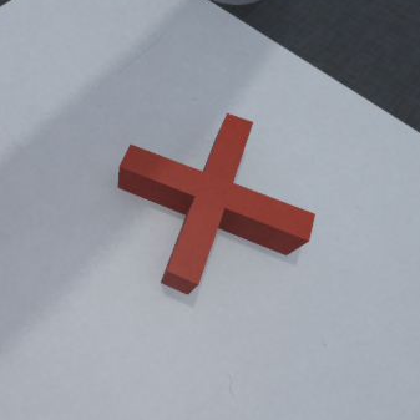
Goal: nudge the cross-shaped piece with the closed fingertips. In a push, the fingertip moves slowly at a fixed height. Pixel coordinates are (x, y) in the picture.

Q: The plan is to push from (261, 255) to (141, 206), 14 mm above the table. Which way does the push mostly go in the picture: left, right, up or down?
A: left

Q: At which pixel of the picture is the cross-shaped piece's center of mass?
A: (208, 199)

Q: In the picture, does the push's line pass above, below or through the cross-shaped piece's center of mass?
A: Below it

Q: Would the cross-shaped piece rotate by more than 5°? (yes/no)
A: yes
